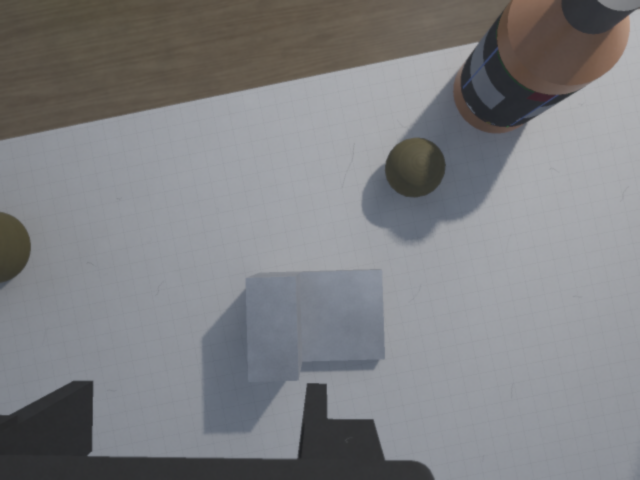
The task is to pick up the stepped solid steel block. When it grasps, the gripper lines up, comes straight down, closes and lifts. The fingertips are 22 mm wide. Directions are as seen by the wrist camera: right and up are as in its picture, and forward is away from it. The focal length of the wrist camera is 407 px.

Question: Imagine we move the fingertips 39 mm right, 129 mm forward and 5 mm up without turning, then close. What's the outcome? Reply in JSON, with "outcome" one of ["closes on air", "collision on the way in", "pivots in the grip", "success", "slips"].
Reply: {"outcome": "collision on the way in"}
